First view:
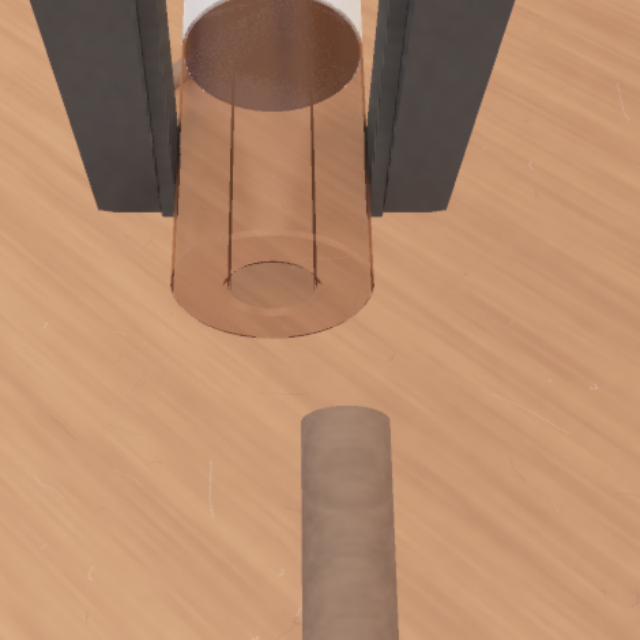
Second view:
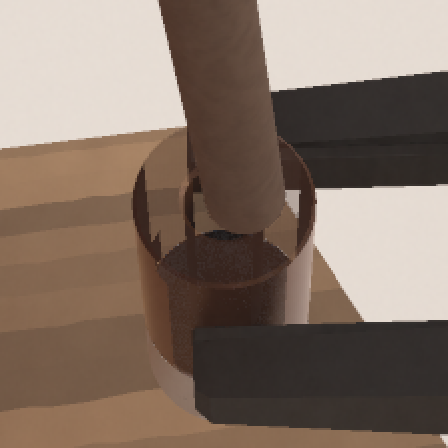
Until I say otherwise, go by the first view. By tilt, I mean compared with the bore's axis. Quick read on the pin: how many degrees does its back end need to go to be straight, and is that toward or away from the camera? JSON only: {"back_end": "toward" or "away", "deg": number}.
{"back_end": "toward", "deg": 5}
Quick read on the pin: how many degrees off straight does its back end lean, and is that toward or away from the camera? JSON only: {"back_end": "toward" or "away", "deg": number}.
{"back_end": "away", "deg": 5}
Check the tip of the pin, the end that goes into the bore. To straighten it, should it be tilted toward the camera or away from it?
Away from it
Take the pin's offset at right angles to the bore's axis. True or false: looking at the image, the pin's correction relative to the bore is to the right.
False
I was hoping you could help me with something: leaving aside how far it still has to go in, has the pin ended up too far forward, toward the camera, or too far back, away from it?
forward
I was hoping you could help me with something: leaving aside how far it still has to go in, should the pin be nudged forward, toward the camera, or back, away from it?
back
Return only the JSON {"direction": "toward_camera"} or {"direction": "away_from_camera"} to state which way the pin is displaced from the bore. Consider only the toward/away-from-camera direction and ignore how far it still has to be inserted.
{"direction": "toward_camera"}
